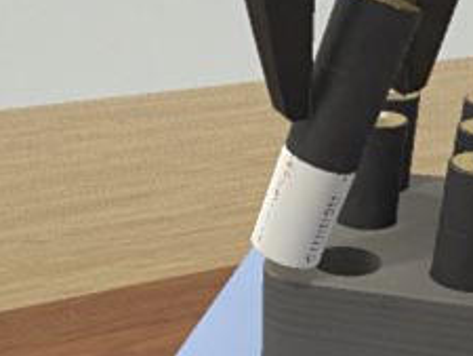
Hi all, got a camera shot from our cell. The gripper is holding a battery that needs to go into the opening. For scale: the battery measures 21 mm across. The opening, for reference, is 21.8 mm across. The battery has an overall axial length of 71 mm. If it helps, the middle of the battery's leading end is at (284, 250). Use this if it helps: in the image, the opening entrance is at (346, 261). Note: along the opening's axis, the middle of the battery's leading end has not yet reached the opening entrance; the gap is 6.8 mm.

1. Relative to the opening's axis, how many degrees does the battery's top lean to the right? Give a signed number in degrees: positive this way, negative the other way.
18
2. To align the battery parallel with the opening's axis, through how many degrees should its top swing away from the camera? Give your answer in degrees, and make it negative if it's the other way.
0
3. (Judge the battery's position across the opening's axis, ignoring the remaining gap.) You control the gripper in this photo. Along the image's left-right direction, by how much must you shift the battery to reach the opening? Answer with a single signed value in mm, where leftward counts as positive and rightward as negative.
-18.7 mm
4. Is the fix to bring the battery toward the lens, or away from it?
Away from the lens, 9.0 mm.
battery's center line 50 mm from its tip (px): (350, 79)
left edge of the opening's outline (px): (311, 259)
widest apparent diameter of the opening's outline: 71 px
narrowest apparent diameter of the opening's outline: 30 px
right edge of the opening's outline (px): (382, 262)
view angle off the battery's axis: 66°
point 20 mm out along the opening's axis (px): (352, 198)
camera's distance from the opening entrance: 23.2 cm
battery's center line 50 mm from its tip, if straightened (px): (291, 68)
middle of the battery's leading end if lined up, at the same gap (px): (348, 240)
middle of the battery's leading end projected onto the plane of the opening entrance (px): (284, 271)
